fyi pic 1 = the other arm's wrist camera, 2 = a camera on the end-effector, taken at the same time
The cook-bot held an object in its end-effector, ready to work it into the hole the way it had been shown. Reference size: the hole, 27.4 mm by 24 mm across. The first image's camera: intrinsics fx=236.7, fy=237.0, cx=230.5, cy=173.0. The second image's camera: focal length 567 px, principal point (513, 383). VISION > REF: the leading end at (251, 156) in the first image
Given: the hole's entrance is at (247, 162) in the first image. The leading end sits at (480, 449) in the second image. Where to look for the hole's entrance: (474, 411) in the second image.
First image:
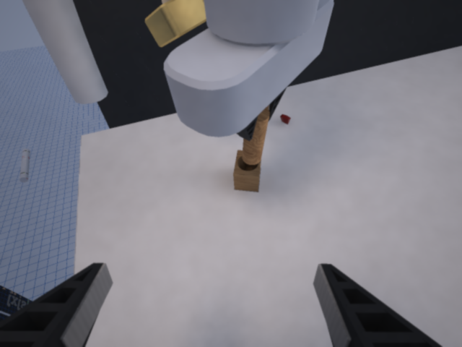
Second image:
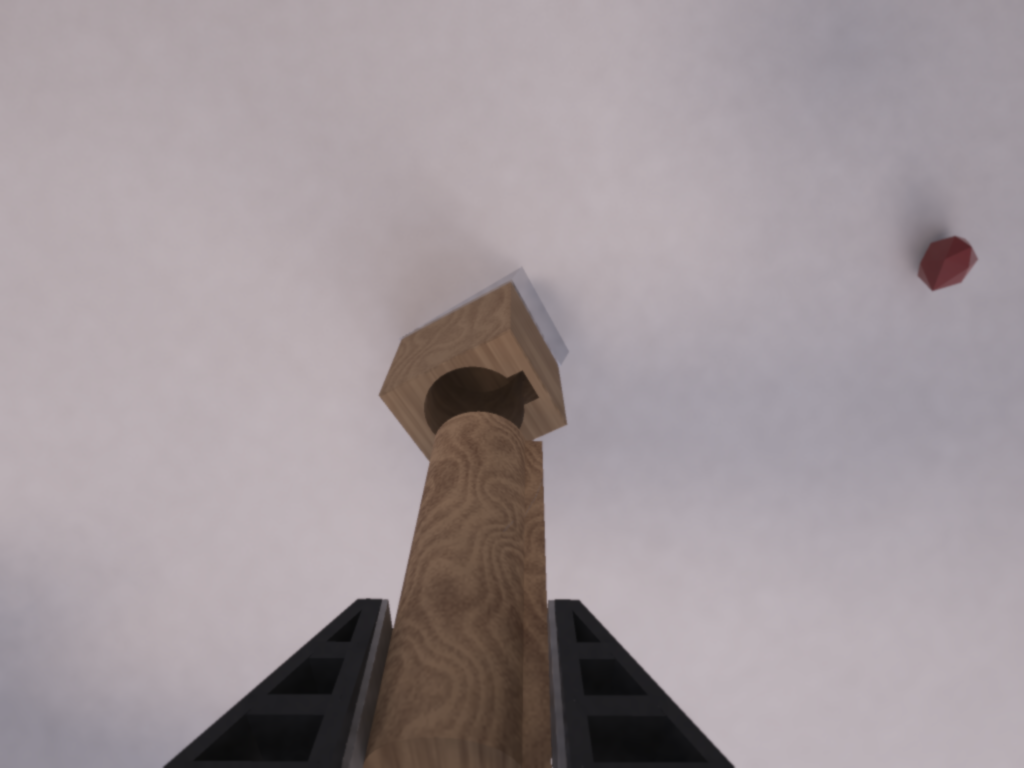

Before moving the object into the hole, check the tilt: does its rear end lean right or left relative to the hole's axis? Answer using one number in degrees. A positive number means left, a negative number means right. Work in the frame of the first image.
-3
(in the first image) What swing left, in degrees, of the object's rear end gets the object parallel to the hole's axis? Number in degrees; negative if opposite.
3
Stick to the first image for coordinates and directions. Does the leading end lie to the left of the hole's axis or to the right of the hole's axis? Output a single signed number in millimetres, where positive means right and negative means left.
4.0
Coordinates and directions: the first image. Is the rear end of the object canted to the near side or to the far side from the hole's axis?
near side
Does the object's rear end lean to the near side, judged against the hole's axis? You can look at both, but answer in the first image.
yes
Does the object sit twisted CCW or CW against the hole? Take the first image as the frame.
It sits twisted 29° CW.
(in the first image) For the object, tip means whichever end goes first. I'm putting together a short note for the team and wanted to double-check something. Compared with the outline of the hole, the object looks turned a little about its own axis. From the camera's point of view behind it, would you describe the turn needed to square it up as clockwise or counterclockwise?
Counterclockwise
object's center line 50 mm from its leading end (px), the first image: (255, 124)
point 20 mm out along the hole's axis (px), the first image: (248, 150)
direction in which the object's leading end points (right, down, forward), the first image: [0.00, 0.52, 0.85]
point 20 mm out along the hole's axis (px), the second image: (468, 461)
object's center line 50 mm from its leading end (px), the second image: (456, 663)
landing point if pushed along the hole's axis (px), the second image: (482, 423)
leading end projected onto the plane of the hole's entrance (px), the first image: (251, 162)
